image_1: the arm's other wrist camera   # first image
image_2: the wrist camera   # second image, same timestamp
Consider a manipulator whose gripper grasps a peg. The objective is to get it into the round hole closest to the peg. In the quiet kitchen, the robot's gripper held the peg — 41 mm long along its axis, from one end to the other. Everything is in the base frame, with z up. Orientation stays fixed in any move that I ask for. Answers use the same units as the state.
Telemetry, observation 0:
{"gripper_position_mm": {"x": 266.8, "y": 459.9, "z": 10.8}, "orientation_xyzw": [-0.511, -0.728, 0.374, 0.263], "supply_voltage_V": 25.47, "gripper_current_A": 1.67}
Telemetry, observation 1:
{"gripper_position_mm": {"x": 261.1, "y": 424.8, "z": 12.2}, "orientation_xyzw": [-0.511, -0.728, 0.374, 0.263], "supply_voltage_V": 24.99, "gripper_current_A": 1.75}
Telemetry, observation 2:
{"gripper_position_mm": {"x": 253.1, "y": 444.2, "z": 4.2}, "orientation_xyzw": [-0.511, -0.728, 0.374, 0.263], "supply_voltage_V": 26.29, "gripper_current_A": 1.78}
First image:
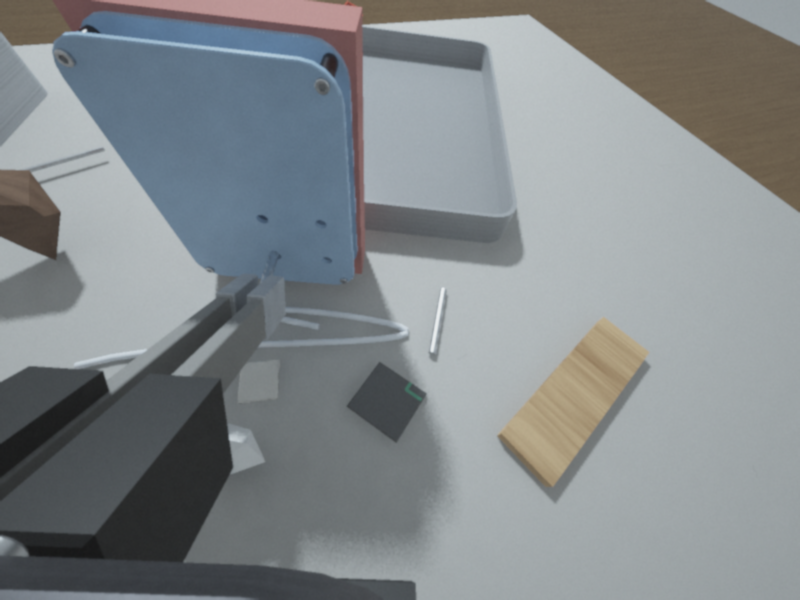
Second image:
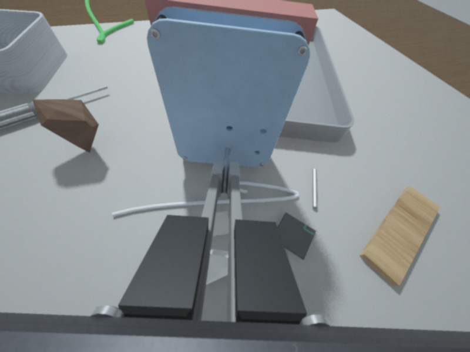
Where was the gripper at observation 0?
{"x": 266.8, "y": 459.9, "z": 10.8}
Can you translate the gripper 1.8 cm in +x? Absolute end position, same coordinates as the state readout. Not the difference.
{"x": 271.1, "y": 444.2, "z": 4.2}
